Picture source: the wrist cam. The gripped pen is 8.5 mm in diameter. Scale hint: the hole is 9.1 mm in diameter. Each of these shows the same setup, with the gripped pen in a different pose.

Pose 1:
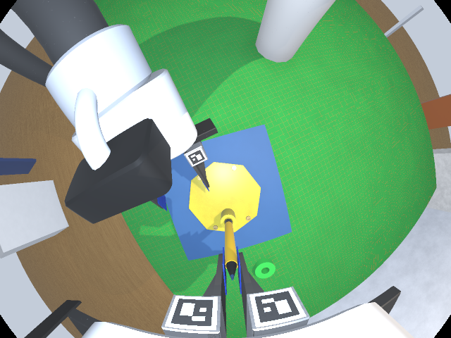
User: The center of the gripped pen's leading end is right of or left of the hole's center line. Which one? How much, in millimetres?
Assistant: 0.0 mm

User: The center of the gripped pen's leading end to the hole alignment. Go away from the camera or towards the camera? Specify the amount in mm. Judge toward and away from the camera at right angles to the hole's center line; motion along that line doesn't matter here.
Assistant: 0.0 mm
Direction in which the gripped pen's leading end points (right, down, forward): [-0.01, -0.02, 1.00]

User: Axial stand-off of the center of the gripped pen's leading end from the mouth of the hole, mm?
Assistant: Can't tell exactly at this size: about 0 to 8 mm. A closer look would settle it.

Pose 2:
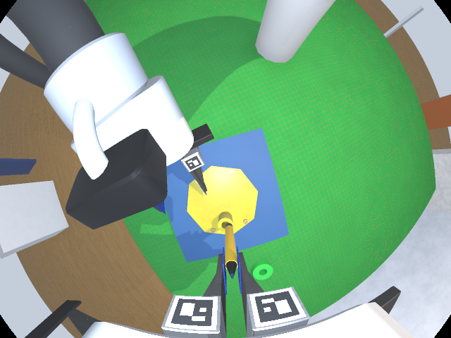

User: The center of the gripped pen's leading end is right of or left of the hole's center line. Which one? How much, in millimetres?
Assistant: 3.9 mm right

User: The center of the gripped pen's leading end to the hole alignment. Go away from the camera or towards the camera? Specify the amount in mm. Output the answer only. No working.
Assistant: 0.3 mm towards
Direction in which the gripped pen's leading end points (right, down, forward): [0.00, 0.04, 1.00]

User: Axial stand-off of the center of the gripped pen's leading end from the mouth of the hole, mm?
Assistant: Can't tell exactly at this size: about 0 to 10 mm. A closer look would settle it.

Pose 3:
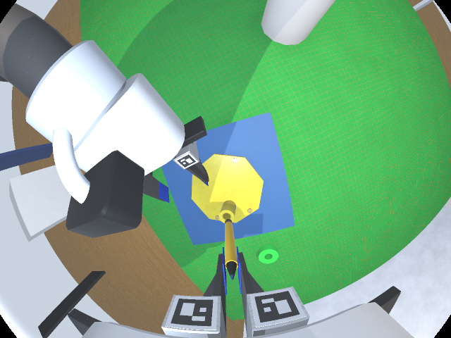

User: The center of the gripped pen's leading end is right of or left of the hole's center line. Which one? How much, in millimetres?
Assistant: 3.4 mm right

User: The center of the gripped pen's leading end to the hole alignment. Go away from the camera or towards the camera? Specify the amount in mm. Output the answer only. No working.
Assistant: 3.5 mm towards
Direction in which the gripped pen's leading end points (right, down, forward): [-0.01, -0.02, 1.00]
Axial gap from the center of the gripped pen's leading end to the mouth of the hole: 4.6 mm
